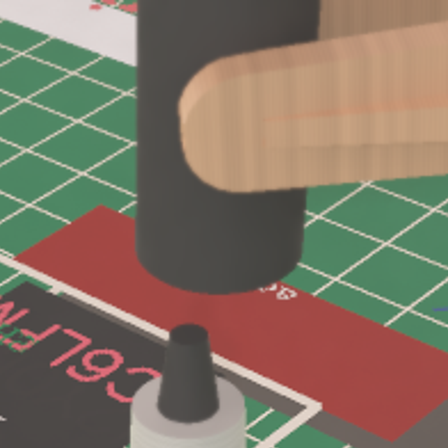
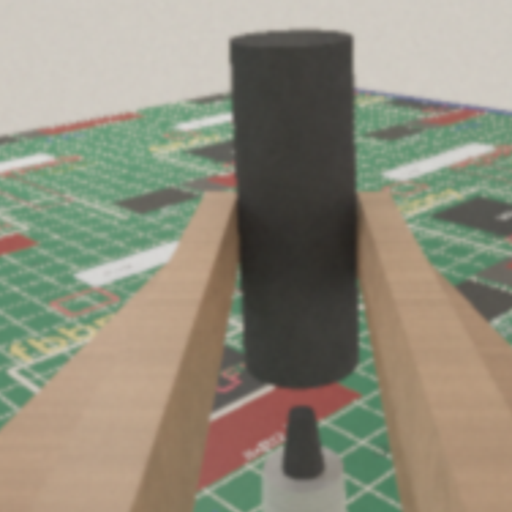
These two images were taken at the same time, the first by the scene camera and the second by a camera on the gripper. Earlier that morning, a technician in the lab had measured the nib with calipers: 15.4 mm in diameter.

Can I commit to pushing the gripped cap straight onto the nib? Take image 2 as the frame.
Not yet. Move the gripped cap 3.3 mm away from the viewer. Then push it straight on.
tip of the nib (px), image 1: (188, 334)
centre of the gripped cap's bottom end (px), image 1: (218, 250)
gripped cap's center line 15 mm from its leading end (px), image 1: (223, 133)
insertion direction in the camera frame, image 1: [0.07, 0.76, 0.65]
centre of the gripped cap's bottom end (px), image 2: (301, 360)
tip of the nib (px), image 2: (301, 411)
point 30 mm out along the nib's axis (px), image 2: (296, 243)
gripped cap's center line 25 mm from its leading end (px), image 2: (297, 214)
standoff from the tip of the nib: 11.2 mm
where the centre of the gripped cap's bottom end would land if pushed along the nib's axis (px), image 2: (303, 422)
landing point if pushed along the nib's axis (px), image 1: (216, 331)
